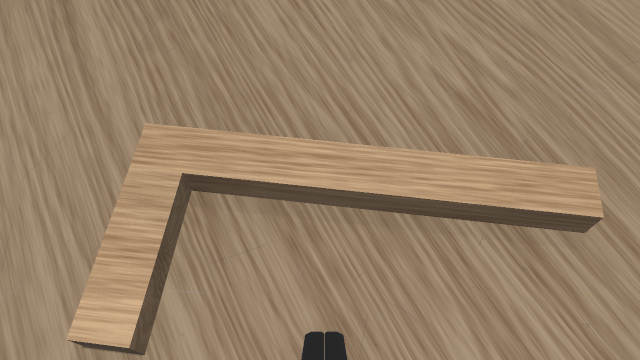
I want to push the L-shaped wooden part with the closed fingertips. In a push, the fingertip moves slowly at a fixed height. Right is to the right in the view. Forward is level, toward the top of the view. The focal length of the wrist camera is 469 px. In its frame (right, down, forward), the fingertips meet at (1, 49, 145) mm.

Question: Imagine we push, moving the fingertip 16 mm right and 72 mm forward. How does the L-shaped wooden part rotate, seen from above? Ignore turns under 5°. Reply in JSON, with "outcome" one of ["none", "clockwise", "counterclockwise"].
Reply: {"outcome": "counterclockwise"}

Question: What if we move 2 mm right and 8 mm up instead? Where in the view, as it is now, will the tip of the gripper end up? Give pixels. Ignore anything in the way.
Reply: (330, 333)

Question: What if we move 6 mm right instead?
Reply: (343, 337)

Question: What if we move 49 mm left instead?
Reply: (166, 339)
